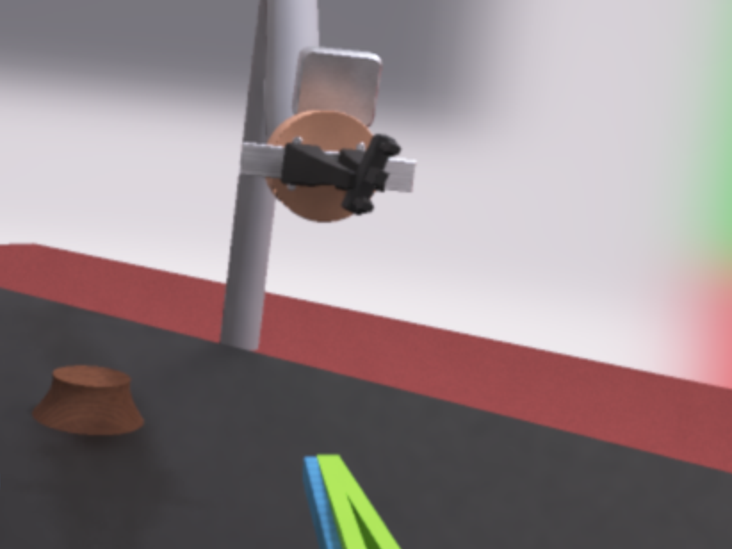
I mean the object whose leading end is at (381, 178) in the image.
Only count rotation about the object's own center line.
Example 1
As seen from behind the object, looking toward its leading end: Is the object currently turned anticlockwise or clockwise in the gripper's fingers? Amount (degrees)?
anticlockwise, 18°
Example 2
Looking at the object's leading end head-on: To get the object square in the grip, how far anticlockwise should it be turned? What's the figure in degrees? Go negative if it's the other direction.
18
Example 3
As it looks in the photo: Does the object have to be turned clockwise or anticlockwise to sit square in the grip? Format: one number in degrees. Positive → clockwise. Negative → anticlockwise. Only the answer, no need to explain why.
-18
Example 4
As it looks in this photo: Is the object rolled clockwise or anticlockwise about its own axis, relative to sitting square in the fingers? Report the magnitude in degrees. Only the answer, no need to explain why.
clockwise, 18°
